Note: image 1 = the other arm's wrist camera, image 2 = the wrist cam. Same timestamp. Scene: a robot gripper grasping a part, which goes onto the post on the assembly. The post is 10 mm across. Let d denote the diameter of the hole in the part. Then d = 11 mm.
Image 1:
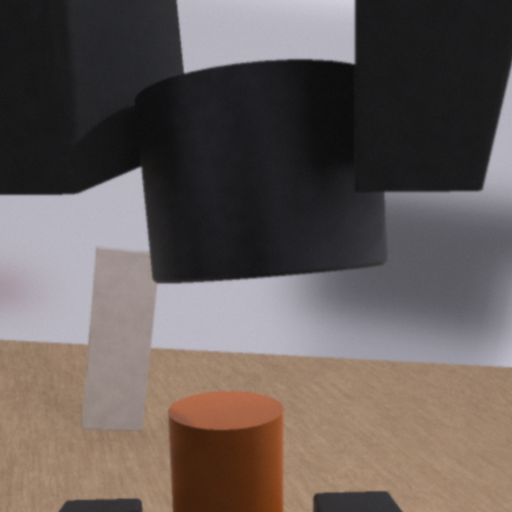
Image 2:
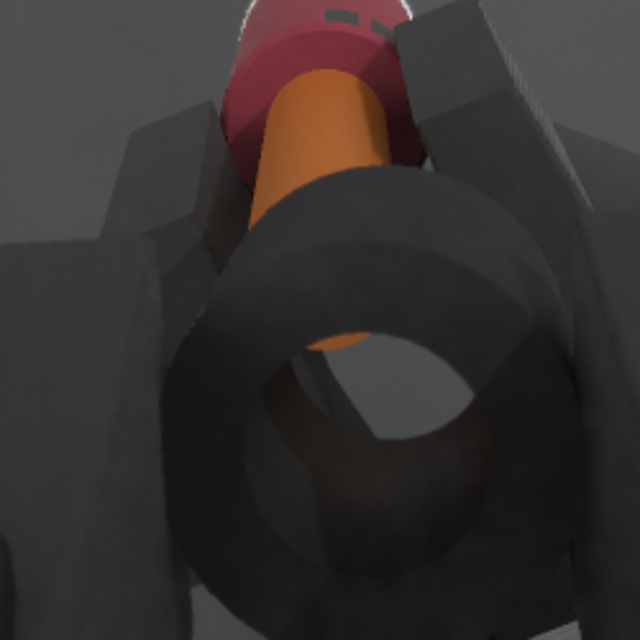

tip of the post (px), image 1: (225, 408)
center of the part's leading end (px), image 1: (269, 273)
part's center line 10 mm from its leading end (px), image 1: (259, 148)
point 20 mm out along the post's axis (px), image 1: (220, 170)
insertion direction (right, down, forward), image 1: [0.02, 0.97, 0.24]
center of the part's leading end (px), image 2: (389, 339)
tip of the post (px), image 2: (322, 273)
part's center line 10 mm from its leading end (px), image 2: (374, 416)
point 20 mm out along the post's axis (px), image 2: (318, 438)
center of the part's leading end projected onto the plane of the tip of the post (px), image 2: (382, 255)
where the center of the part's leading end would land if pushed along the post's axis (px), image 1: (270, 408)
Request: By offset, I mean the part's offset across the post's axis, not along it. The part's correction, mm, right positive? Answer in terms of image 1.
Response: -3.9 mm
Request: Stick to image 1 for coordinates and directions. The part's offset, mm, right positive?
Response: 3.9 mm
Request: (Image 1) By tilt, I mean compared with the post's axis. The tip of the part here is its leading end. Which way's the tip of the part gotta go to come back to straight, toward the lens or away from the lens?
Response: Away
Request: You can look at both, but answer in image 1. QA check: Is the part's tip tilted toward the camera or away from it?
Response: The tip is tilted 6° toward the camera.
